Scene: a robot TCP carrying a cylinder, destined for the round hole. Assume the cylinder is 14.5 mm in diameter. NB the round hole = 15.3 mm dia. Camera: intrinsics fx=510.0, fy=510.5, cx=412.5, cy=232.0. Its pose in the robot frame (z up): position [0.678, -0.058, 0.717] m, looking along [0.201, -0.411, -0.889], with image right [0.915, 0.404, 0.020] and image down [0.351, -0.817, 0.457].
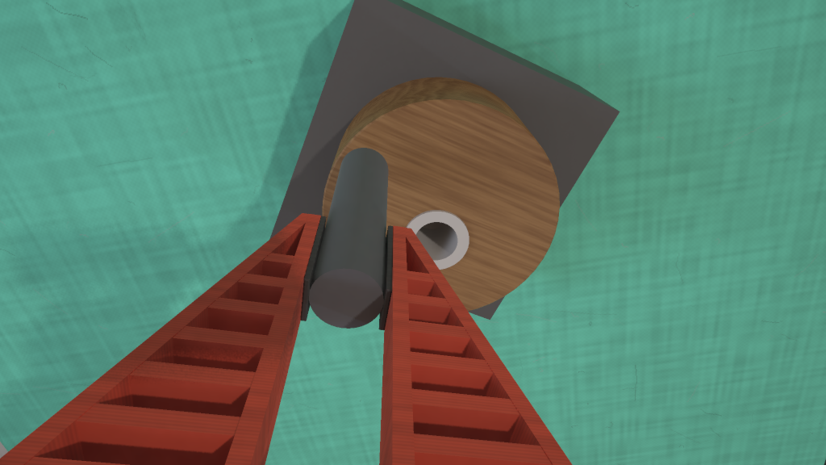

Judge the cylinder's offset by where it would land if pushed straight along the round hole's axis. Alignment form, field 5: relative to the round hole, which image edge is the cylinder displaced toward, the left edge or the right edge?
Left edge

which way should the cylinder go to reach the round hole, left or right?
right

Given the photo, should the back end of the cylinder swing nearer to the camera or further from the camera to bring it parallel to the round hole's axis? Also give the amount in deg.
2.6° nearer

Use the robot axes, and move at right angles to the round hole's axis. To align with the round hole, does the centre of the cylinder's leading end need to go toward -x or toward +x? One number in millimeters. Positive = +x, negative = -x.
33.5

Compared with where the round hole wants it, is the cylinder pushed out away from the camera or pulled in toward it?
Pulled in

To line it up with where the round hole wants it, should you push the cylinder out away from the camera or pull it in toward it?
Push out

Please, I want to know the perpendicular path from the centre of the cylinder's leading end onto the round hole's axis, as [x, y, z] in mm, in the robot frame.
[33.5, -18.7, 0.0]

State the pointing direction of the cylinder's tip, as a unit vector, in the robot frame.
[-0.03, 0.04, -1.00]

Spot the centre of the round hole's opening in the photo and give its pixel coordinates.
[436, 241]

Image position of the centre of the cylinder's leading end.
[364, 170]

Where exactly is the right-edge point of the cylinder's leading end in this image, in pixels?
[388, 170]

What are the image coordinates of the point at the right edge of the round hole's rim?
[457, 241]

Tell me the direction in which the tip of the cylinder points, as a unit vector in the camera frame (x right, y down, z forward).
[-0.03, -0.50, 0.87]

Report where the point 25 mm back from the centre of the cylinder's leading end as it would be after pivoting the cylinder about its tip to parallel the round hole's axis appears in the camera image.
[358, 203]

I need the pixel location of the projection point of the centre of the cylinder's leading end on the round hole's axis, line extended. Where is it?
[438, 257]
